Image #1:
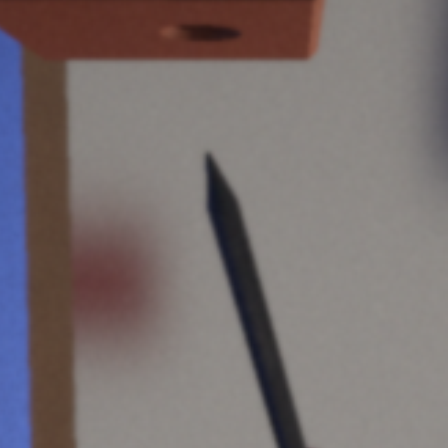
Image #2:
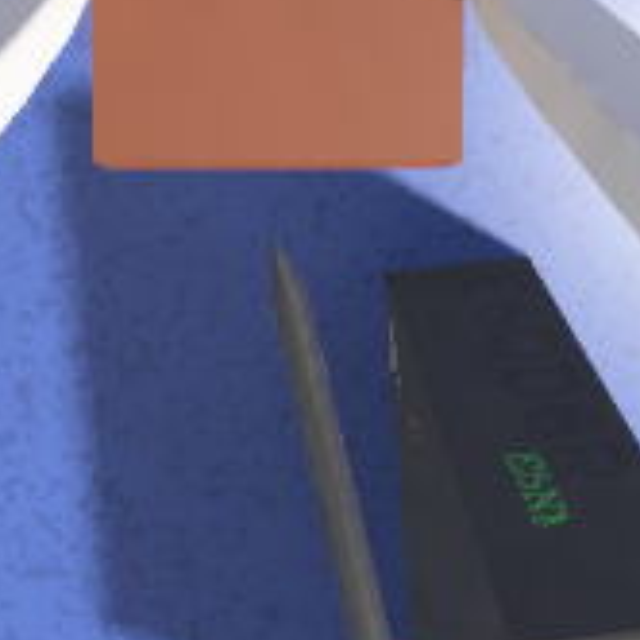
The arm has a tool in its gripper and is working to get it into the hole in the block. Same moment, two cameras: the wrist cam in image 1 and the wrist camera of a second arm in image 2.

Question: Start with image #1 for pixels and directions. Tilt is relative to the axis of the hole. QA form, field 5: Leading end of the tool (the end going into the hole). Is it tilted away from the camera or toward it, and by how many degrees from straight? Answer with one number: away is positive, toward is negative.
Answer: -13°
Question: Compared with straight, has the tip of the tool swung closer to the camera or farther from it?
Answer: closer
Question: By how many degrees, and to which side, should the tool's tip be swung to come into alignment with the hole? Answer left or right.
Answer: 14 degrees, right
